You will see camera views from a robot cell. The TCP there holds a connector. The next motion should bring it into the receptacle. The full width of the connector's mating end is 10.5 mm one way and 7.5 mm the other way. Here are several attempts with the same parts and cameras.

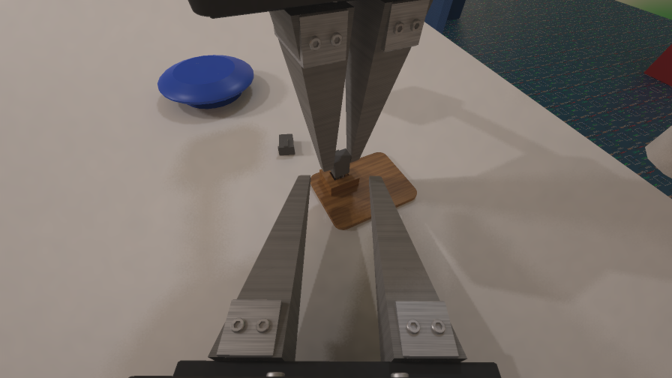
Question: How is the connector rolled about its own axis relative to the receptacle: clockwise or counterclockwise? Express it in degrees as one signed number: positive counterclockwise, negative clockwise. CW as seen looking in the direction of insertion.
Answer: -0.3
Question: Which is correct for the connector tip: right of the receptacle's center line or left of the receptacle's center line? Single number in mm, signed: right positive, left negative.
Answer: 0
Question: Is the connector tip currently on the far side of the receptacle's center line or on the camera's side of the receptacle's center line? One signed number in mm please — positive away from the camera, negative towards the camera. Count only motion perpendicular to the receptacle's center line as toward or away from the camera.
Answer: 0
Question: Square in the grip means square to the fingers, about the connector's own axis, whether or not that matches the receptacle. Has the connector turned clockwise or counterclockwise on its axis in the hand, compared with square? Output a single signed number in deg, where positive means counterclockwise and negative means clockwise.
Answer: -0.3
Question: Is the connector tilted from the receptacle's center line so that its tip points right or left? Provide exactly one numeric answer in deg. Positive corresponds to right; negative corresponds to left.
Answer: +0.6
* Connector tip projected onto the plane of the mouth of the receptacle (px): x=339, y=174

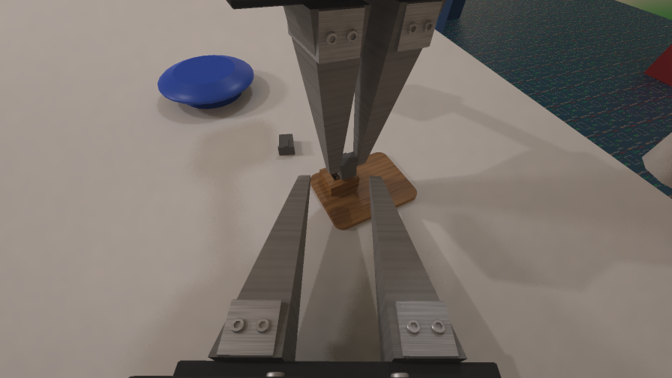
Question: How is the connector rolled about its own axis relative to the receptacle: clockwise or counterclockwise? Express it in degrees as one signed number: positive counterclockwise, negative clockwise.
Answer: -5.5
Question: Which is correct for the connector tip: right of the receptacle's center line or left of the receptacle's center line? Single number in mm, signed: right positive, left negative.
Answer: +5
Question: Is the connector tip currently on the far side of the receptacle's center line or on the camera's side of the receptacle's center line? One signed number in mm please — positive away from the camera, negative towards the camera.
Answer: -1
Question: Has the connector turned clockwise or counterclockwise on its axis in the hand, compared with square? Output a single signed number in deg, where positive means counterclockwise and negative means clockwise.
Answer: -5.1
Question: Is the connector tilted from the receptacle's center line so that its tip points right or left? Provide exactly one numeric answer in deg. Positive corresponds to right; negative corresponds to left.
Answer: +2.0
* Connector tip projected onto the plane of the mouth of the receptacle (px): x=346, y=175

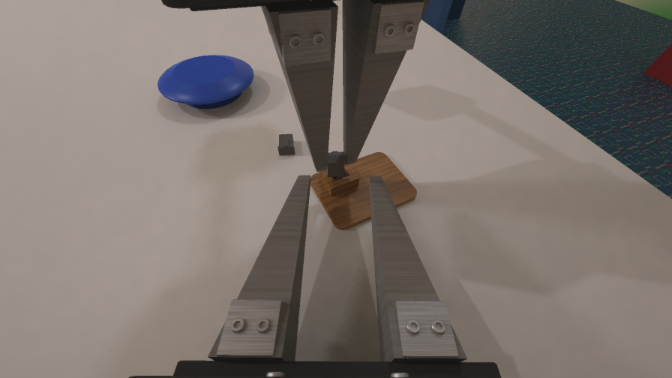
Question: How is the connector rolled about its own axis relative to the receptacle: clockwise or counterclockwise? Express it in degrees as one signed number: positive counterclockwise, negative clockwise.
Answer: -21.0
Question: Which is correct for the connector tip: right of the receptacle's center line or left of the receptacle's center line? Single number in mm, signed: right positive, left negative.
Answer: -3
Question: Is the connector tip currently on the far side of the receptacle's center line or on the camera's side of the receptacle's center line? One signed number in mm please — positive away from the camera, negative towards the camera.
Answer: -1
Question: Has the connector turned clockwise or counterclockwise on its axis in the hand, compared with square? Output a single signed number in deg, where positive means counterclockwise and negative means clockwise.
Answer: -13.6
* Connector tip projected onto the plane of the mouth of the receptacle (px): x=335, y=174
